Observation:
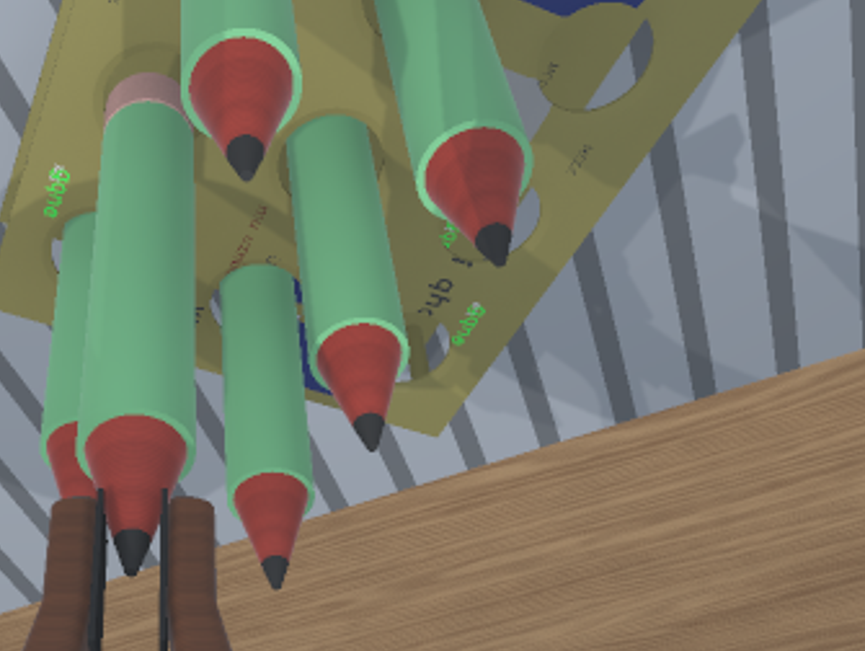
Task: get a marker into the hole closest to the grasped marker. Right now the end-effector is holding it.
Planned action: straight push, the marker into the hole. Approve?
Yes. It's lined up and straight, so push it straight in.
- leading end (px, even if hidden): (149, 112)
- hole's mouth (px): (157, 105)
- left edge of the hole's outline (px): (102, 103)
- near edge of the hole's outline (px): (159, 51)
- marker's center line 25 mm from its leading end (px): (146, 185)
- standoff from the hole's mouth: 3.8 mm
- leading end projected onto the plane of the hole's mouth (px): (149, 102)
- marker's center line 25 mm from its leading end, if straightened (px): (147, 185)
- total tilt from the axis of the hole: 0°
